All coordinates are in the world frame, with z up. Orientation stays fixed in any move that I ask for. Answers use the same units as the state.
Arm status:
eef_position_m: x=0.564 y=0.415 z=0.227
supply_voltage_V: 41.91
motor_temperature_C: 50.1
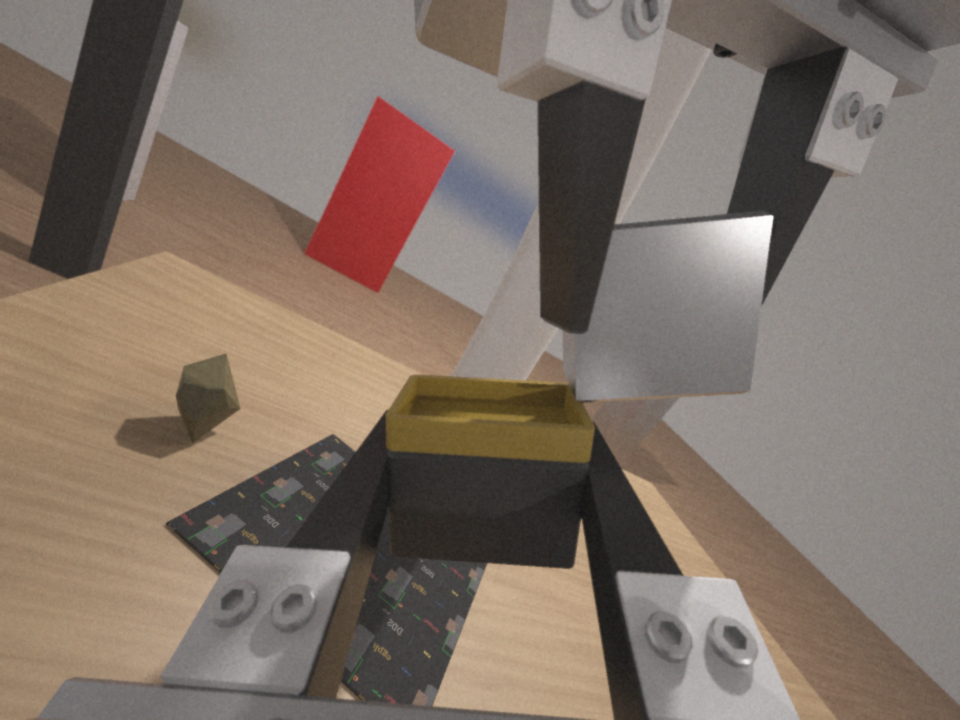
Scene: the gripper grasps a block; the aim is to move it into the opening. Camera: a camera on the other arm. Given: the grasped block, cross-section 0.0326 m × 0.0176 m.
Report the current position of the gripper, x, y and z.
x=0.564 y=0.415 z=0.227

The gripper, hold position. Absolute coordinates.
x=0.564 y=0.415 z=0.227
